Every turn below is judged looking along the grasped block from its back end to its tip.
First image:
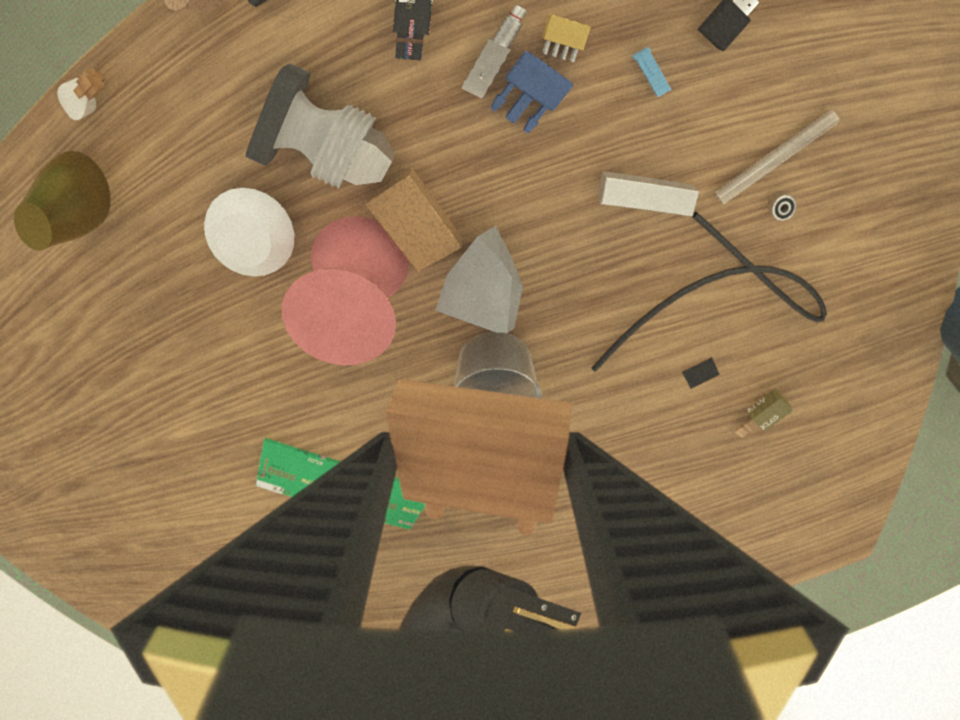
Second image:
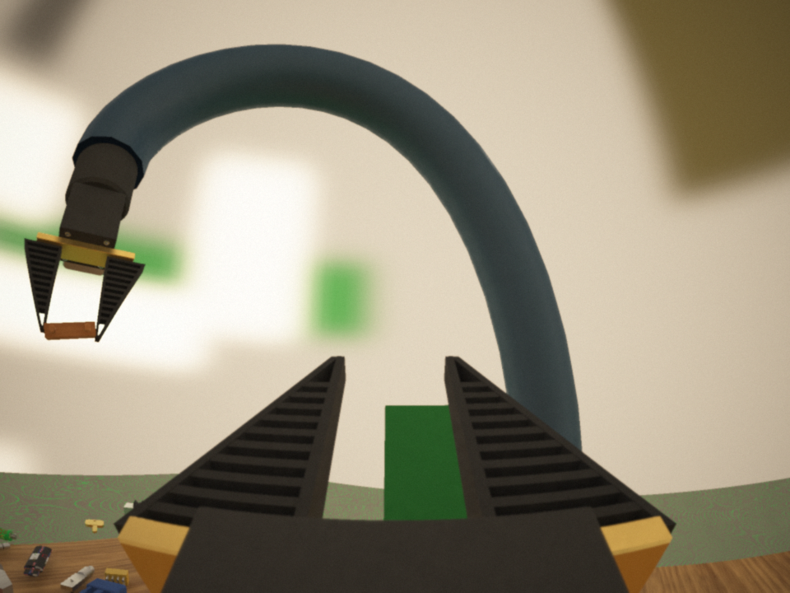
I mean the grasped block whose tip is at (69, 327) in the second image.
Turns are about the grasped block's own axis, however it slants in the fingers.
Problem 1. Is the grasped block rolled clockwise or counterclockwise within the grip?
Clockwise
